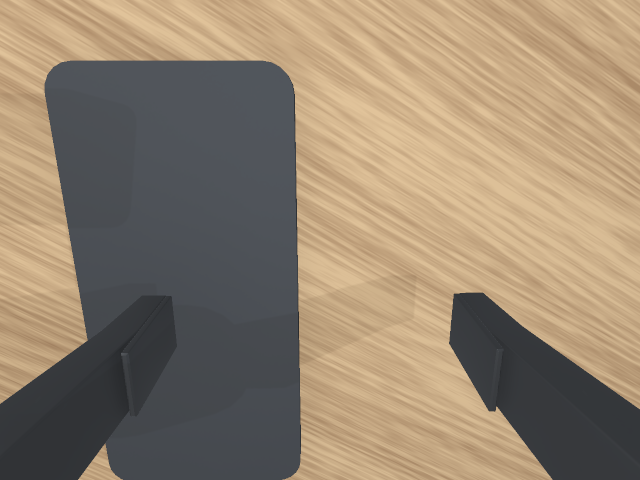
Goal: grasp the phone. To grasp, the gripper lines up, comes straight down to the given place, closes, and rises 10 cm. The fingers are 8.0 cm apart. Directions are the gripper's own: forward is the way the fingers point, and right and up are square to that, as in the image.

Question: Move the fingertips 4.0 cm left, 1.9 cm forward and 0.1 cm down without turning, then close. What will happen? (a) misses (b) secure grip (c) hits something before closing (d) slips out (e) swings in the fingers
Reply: b

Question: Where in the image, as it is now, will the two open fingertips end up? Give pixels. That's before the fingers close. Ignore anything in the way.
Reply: (69, 298) and (313, 296)

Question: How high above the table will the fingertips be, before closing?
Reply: 0.5 cm

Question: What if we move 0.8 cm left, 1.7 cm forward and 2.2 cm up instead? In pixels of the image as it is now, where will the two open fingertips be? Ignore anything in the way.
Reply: (158, 232) and (414, 230)

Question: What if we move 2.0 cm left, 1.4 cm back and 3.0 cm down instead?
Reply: (95, 444) and (385, 440)
